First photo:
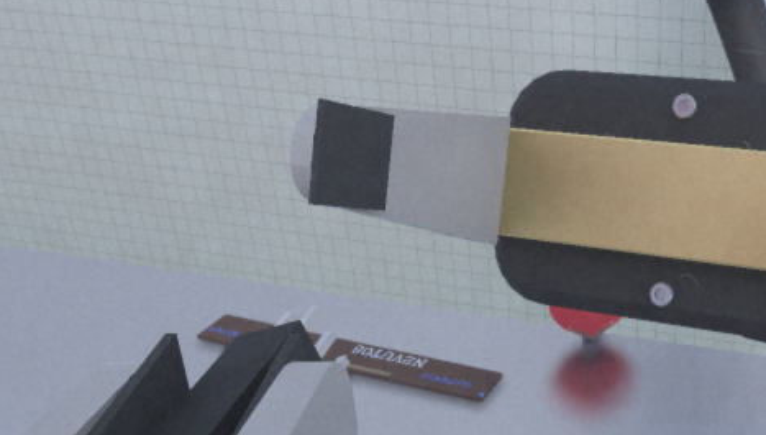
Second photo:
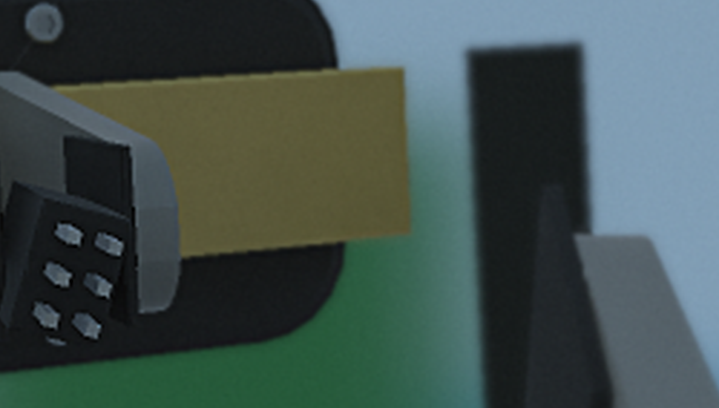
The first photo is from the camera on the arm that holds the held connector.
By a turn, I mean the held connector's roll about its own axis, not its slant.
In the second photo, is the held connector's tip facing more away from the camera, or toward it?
toward
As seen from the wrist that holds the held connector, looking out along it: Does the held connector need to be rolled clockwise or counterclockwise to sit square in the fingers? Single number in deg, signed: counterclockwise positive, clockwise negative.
-19
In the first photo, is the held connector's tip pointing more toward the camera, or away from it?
away
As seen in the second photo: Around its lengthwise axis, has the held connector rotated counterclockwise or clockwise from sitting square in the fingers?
clockwise
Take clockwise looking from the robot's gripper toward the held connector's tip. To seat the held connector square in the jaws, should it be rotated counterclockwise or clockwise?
clockwise
